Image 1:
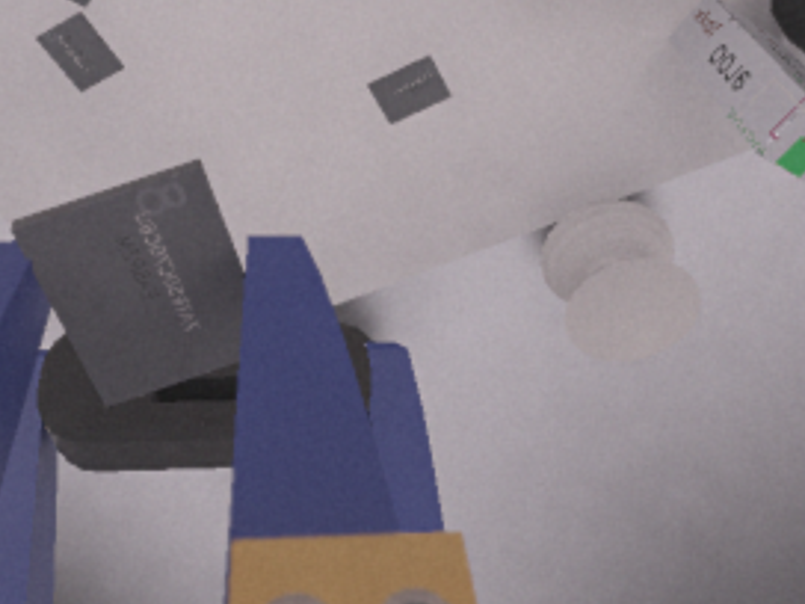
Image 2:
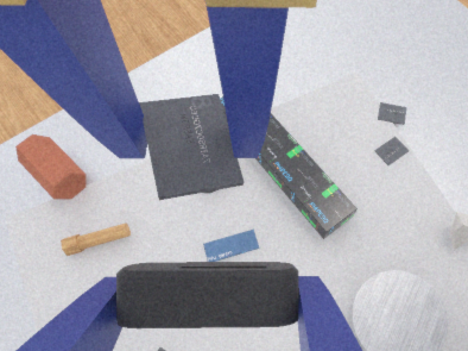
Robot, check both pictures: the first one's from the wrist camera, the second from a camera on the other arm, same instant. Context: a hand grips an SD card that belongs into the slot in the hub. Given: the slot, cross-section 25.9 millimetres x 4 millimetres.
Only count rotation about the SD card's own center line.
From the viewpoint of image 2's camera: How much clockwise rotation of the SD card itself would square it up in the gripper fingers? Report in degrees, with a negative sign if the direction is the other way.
-9
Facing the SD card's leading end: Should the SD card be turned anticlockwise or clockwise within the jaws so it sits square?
Anticlockwise
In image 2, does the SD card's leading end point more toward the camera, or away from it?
Toward
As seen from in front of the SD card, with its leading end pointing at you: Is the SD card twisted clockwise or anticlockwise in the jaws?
Clockwise
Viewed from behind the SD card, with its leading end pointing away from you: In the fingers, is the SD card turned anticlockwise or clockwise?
Anticlockwise
